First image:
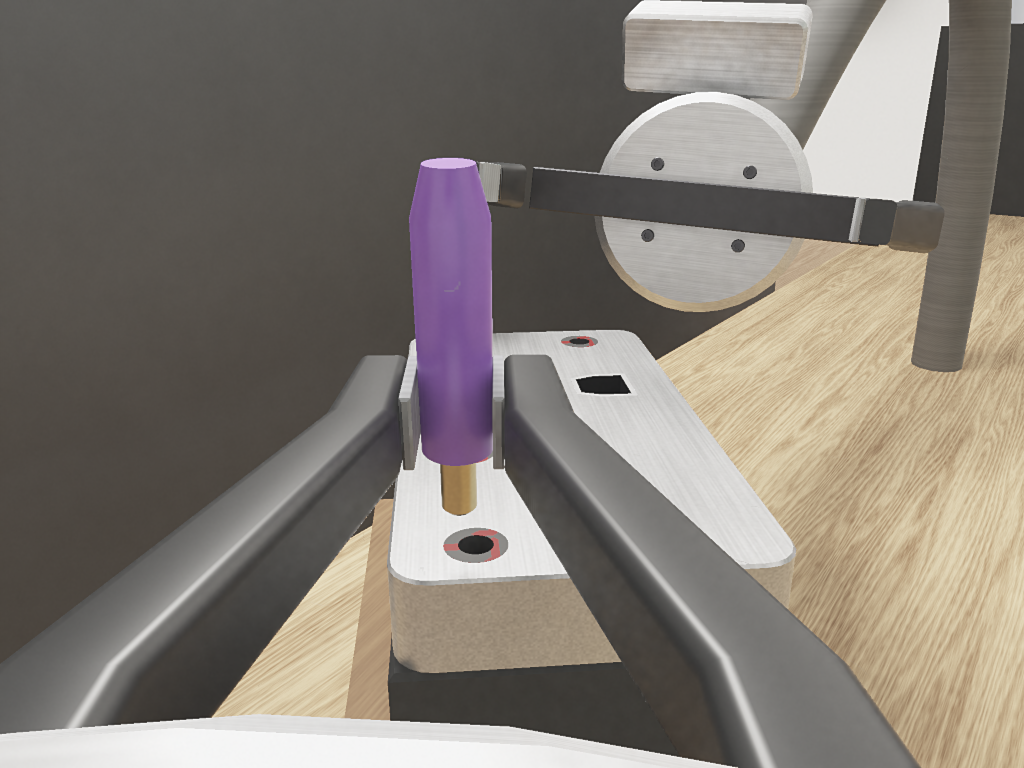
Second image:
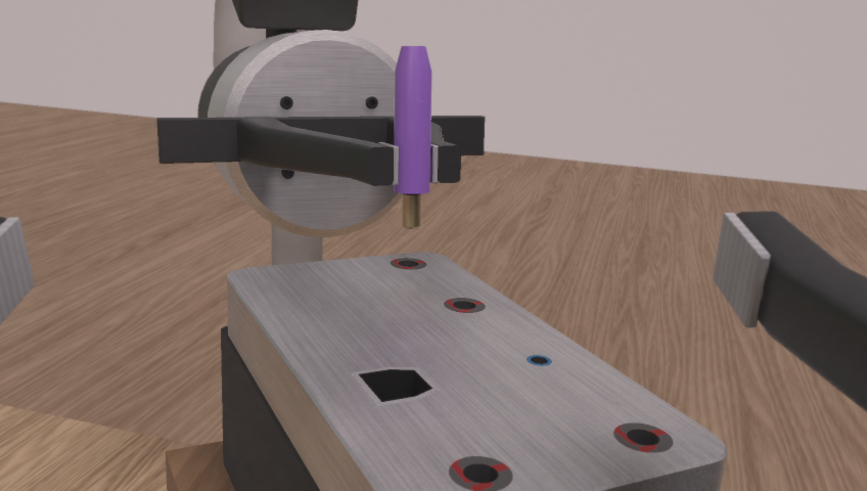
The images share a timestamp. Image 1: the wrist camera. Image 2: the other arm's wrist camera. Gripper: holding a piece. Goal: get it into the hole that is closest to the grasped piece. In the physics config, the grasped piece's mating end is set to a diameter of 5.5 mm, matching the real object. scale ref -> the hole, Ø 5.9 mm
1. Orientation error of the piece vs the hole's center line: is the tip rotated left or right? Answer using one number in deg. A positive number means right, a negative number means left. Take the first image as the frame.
0
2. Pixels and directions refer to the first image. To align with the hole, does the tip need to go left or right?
Right
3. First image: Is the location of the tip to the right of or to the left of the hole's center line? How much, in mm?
2 mm left
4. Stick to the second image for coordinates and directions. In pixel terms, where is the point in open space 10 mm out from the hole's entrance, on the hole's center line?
(410, 231)
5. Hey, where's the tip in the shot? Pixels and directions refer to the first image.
(459, 508)
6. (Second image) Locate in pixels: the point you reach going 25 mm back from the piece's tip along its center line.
(412, 143)
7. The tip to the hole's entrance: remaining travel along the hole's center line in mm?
10 mm
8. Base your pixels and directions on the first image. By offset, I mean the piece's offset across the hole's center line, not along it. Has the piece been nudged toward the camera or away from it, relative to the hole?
Toward it
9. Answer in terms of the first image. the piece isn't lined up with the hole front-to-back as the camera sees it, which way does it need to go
back, away from the camera
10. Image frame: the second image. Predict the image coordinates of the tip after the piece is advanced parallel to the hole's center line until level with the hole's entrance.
(409, 258)
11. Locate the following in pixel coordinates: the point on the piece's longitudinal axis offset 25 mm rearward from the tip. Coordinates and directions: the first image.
(454, 361)
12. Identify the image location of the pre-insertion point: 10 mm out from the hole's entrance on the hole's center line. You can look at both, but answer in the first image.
(474, 490)
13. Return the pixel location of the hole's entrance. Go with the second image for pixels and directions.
(408, 263)
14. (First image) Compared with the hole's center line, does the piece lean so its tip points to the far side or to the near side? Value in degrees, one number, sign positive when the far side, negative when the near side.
5
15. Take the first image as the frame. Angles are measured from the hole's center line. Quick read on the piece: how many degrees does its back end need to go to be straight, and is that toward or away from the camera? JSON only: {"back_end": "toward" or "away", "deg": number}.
{"back_end": "away", "deg": 5}
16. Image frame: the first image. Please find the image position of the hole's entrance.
(475, 544)
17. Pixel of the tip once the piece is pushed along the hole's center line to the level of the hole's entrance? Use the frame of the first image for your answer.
(461, 561)
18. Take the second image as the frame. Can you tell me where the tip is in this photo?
(411, 227)
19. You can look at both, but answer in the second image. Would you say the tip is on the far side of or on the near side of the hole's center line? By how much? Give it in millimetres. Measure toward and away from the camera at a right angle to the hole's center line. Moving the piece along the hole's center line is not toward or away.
5 mm to the far side
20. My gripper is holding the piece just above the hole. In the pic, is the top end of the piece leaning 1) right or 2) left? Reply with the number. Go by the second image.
2
